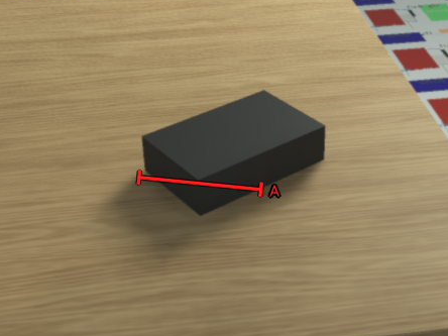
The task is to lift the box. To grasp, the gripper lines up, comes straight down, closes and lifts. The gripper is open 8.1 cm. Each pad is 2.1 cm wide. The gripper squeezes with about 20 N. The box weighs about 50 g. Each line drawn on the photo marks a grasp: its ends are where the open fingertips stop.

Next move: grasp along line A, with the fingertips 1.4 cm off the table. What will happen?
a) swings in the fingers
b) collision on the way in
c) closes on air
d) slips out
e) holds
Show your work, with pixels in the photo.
Open fingertips: [139, 177] and [260, 189]
Way in: clear.
The fingers overlap it by 1.4 cm from their tips.
They meet a corner or a slope.
That's too steep for friction to hold.
Answer: d
